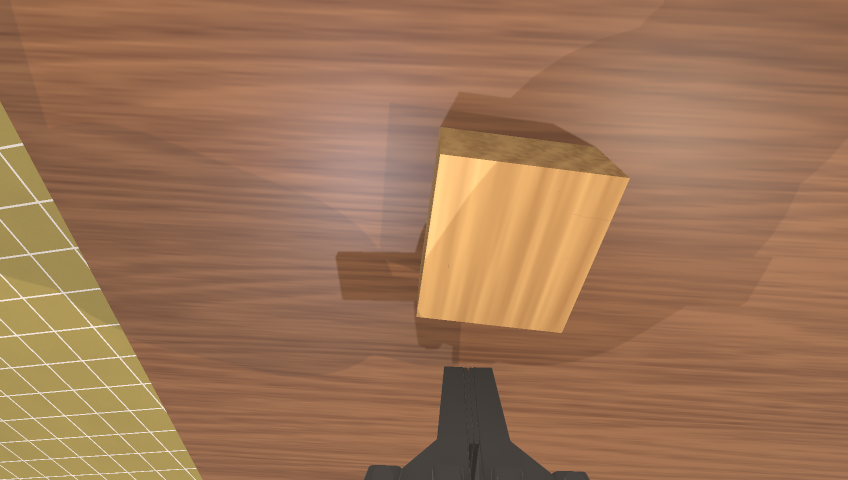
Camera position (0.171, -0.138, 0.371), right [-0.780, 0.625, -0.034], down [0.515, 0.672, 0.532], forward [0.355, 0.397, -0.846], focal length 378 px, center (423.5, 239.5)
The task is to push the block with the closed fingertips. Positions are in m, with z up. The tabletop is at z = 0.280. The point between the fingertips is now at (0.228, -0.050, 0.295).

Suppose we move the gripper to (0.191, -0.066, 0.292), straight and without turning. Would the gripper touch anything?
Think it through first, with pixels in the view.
Path of the gripper's tip: (466, 389) to (545, 299)
Height above the table: 0.015 m to 0.012 m
After 0.024 m, a finger hits the block at (547, 330).
Answer: Yes

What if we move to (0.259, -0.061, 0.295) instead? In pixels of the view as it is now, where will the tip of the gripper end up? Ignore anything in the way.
(372, 407)
